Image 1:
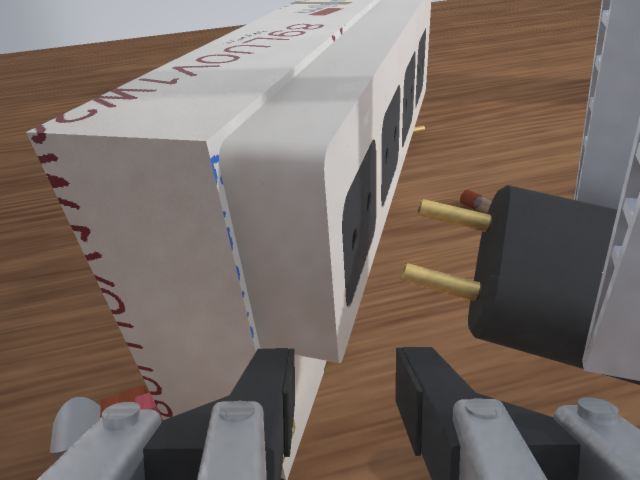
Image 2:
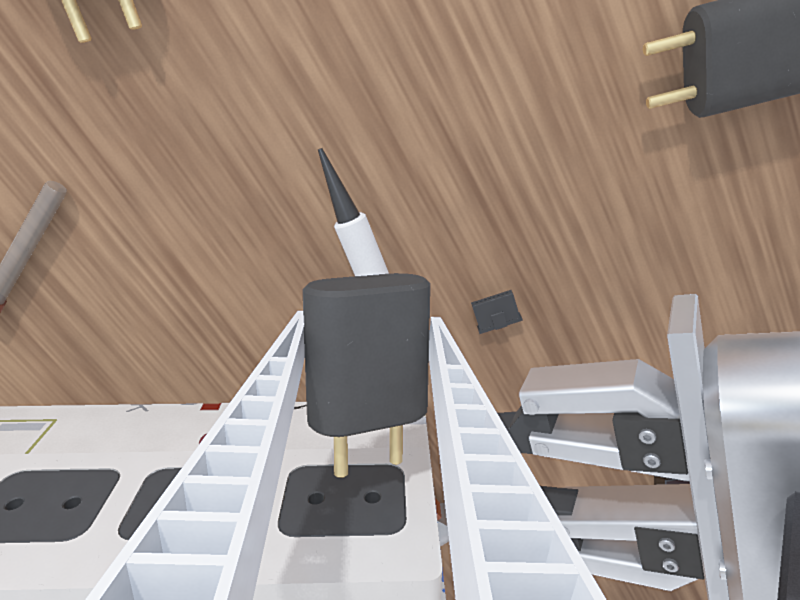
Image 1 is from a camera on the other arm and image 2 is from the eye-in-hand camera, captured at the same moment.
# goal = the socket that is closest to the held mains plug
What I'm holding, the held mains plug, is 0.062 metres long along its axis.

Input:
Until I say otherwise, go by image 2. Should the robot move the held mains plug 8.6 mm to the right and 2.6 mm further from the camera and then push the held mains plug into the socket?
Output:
Not yet. That move goes the wrong way. Tilt the held mains plug's back end 9.9° nearer to the camera, pivoting on its leading end. Roll it 22.9° clockwise, as seen from its back end. Move the held mains plug 8.6 mm to the left and 2.6 mm further from the camera. Then push it straight in.
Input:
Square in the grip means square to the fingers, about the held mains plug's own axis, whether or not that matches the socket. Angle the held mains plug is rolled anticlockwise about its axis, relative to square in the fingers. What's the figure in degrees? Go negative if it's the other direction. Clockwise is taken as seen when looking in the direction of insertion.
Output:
22.2
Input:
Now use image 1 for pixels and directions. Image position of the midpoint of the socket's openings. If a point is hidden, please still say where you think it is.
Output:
[362, 220]
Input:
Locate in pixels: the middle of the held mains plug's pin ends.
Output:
[411, 237]
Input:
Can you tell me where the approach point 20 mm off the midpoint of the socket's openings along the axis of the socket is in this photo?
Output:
[438, 227]
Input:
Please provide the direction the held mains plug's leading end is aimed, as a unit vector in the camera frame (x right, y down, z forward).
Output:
[-0.95, -0.25, 0.18]
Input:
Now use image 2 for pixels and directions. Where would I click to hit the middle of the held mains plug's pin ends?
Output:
[369, 468]
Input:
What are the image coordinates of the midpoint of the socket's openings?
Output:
[344, 497]
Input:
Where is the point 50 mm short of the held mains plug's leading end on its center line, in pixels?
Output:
[368, 320]
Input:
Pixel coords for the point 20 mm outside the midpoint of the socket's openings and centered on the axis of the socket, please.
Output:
[341, 449]
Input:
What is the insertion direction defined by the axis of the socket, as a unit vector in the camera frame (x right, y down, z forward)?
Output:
[0.00, 0.91, 0.41]
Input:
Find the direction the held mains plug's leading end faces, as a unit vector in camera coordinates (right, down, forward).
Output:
[-0.01, 0.97, 0.25]
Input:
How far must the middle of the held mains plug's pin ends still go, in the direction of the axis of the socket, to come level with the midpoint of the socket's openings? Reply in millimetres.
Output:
13.9 mm
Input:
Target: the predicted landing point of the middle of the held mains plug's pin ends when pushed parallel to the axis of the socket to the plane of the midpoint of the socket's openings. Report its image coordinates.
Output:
[370, 501]
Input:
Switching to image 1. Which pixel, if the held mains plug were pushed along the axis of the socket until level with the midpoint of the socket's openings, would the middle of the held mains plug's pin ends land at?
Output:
[355, 232]
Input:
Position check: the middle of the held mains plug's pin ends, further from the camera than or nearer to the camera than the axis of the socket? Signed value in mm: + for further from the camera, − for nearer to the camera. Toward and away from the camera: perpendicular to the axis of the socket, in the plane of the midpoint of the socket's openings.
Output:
-8.3
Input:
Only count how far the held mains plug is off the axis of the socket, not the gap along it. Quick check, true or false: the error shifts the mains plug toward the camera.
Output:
True
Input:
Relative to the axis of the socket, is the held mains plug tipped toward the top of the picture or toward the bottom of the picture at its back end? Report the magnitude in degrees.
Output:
Down, 8.7°
